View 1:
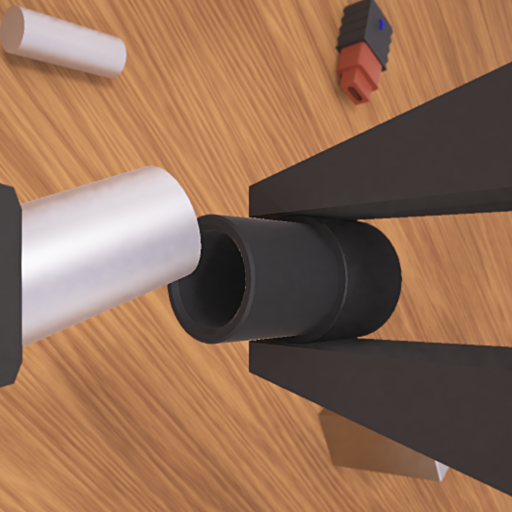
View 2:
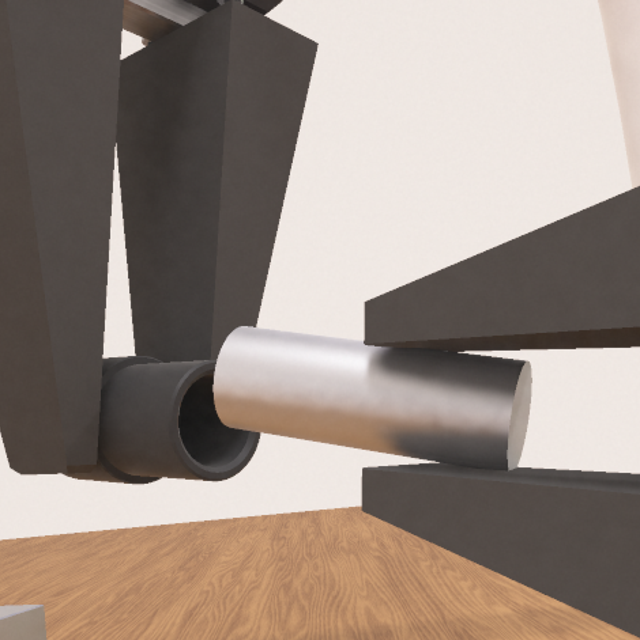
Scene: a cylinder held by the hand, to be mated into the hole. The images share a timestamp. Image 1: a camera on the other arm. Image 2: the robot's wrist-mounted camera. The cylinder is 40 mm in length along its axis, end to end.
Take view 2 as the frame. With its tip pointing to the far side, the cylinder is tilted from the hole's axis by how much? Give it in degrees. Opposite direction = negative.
-20
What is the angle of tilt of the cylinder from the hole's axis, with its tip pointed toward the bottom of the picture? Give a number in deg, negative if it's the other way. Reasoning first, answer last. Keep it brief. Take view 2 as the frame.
Tip at [239, 377]
30 mm back along its center line: [441, 406]
If it were straight, that would be at [407, 370]
The difference has a component of 35.6 px toward the bottom of the picture
At about 7.91 px/mm, that's 35.6 / 7.91 = 4.5 mm
Its tail end leans asin(4.5 / 30) = 9° that way, so its tip points toward the top of the picture
So: -9
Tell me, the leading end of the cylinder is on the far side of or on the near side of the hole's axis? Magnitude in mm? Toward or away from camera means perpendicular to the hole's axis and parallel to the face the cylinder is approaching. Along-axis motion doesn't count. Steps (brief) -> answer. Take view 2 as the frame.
View 2: tip at [239, 377], hole at [219, 420]
View 1: tip at [164, 222], hole at [206, 279]
Let g be the gap along the axis, d the offset away from view 2's camera, and s the offset downward in view 2
s ≈ -6.5 mm
In view 2 it looks 2.8 mm out along the axis: 0.65 g + 0.76 d + 0.03 s = 2.8
In view 1 it looks -7.2 mm across the axis (down is positive): 1.0 d + 0.05 s = -7.2
Solving: g = 12.6 mm, d = -6.9 mm
So: near side, 6.9 mm
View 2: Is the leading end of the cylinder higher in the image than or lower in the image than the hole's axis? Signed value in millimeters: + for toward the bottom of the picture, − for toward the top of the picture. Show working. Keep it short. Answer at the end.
Tip at [239, 377], hole at [219, 420]
Gap along the axis ≈ 12.6 mm
Pushed straight in, it lands at [183, 379]
Its miss has a component of 41.8 px toward the top of the picture
Scale that way ≈ 6.43 px/mm
Offset = 41.8 / 6.43 = 6.5 mm
So: -6.5
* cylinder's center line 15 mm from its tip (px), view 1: [56, 262]
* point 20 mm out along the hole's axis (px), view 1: [87, 279]
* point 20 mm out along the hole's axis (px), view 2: [311, 421]
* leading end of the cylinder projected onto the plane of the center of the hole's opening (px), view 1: [235, 228]
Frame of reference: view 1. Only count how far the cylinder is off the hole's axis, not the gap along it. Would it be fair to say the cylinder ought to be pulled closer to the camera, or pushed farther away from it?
pushed
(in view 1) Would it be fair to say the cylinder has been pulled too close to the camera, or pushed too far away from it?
pulled
